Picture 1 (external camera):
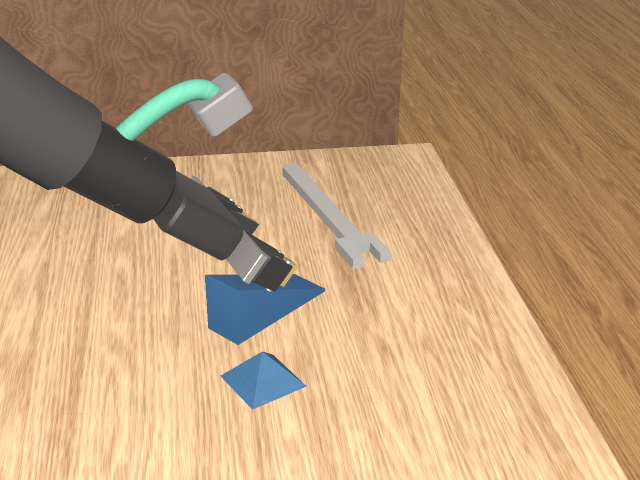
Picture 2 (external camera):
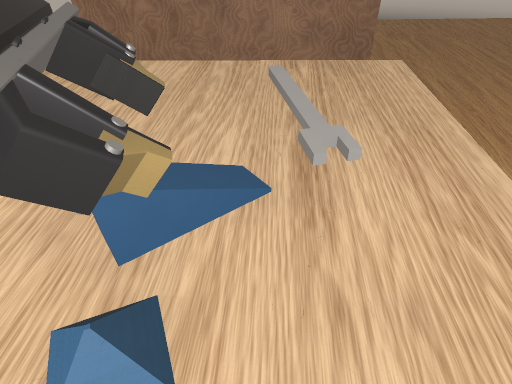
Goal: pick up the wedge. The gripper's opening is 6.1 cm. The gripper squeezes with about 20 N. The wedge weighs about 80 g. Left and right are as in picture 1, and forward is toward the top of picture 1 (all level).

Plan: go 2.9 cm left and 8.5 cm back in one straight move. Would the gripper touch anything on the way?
No.
